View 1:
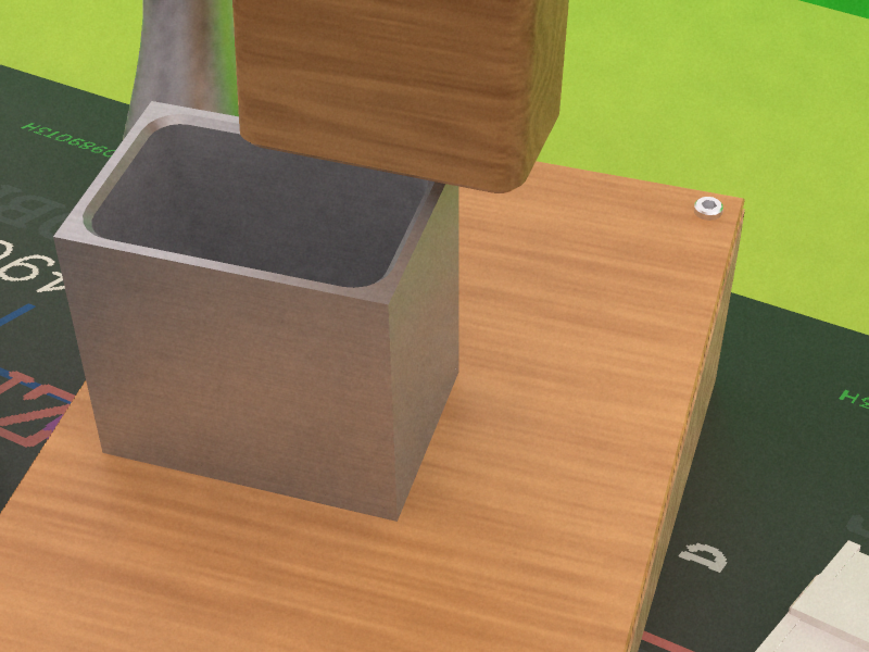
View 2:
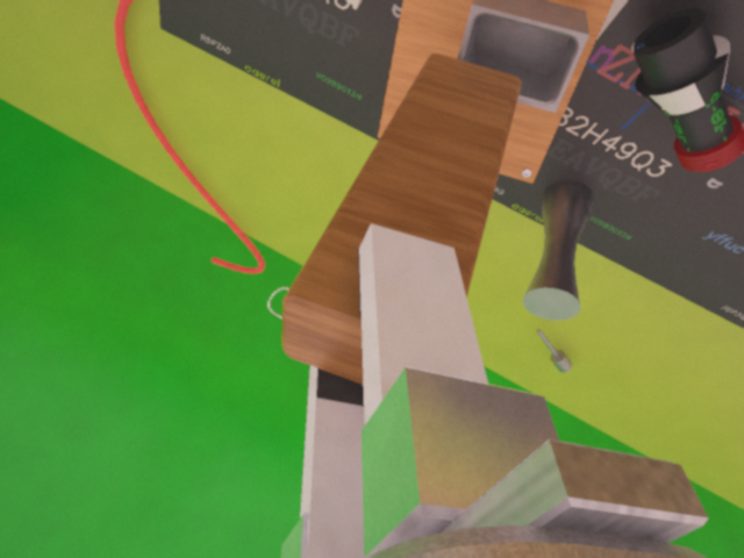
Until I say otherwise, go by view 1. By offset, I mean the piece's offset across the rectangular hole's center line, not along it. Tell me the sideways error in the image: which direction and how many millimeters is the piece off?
Right, 20 mm

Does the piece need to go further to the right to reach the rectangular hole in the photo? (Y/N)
N

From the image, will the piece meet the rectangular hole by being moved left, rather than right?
Yes

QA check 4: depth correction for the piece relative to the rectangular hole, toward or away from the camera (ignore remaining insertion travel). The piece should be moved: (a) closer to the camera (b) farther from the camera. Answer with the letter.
a

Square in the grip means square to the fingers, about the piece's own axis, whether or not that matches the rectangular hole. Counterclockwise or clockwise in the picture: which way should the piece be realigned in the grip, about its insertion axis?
clockwise

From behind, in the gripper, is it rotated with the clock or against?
against

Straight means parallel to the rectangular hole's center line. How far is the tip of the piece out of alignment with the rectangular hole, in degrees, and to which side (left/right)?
3 degrees, left

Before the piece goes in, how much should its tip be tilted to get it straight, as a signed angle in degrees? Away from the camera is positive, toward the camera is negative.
+6°
